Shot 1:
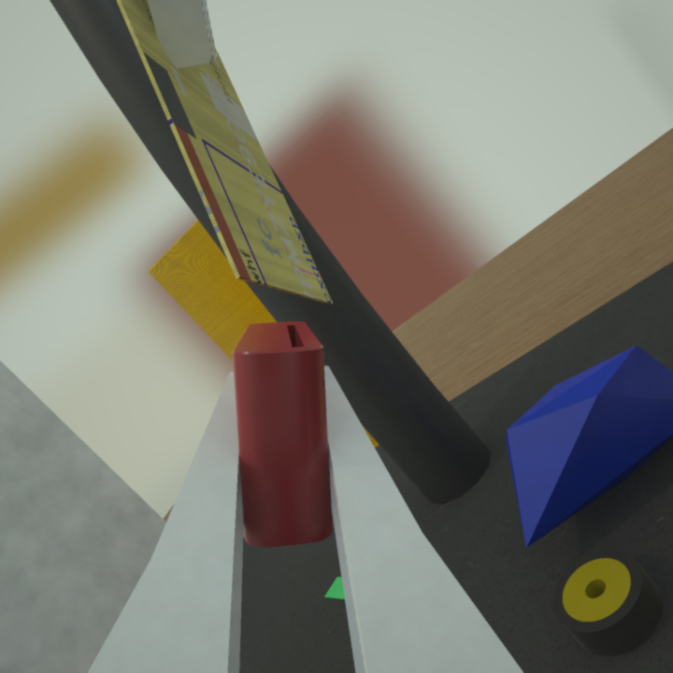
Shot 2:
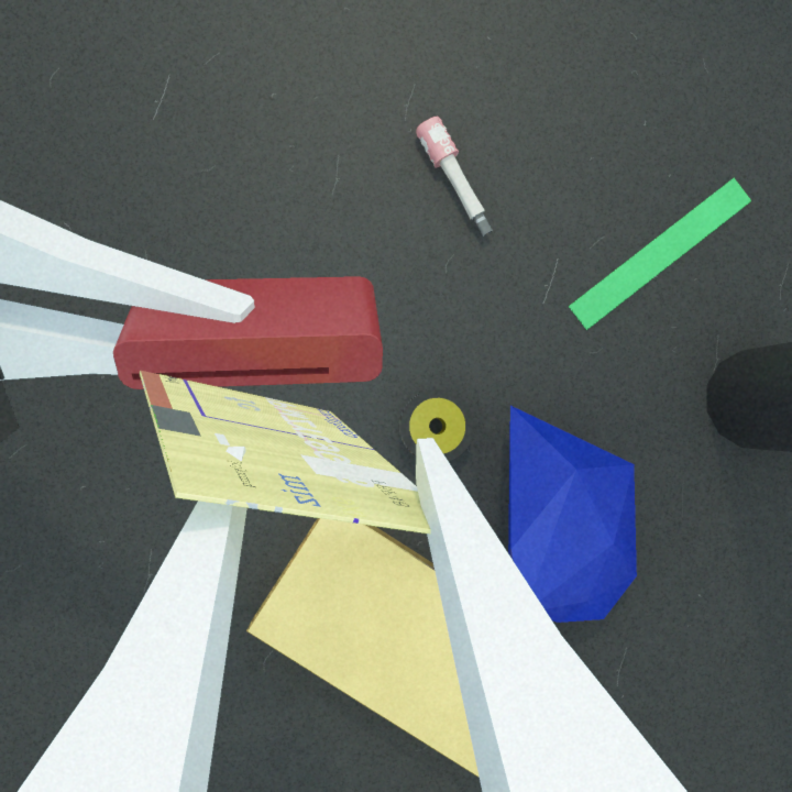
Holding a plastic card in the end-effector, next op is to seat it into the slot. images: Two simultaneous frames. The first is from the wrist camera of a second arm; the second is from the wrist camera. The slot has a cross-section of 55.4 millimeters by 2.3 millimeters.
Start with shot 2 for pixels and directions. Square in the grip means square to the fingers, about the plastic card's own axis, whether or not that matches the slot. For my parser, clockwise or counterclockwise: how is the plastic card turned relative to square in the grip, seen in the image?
clockwise

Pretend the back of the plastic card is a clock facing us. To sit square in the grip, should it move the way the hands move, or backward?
It should move backward, 19°.

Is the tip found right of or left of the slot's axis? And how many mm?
Right, 3.2 mm

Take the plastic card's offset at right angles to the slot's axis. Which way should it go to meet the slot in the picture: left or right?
Left

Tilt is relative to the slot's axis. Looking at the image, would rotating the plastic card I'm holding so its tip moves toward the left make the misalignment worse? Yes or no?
Yes

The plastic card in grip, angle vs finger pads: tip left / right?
Left

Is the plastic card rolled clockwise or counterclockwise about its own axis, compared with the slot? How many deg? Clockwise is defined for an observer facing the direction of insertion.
Clockwise, 22°

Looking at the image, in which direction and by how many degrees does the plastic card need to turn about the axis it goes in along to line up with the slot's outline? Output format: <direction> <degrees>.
counterclockwise 22

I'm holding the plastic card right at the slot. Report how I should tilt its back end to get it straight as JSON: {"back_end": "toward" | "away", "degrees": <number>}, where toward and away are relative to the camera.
{"back_end": "away", "degrees": 24}

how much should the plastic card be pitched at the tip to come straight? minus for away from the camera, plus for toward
+24°
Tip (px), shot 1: [293, 293]
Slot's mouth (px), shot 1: [293, 334]
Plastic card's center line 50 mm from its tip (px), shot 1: [213, 114]
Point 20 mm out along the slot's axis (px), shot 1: [288, 245]
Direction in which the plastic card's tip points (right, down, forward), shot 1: [0.41, 0.90, -0.17]
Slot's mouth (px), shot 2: [231, 373]
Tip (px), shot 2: [240, 393]
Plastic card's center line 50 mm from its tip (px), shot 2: [285, 450]
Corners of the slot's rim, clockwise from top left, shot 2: [132, 373], [328, 367], [328, 373], [133, 380]
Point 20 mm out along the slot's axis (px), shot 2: [224, 416]
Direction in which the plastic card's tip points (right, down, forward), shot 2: [-0.39, -0.25, 0.89]
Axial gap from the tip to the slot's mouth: 9.1 mm
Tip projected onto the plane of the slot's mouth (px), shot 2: [243, 374]
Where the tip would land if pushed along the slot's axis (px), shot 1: [295, 332]
